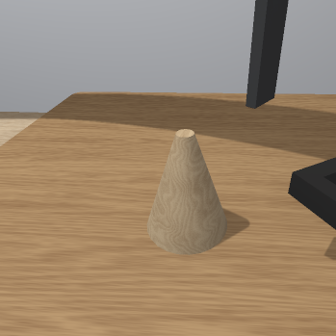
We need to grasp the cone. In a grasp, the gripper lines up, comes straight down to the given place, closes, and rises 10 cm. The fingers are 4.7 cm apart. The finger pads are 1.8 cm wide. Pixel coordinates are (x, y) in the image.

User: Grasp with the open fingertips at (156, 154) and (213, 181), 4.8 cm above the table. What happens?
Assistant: It's held firmly, and lifts cleanly.
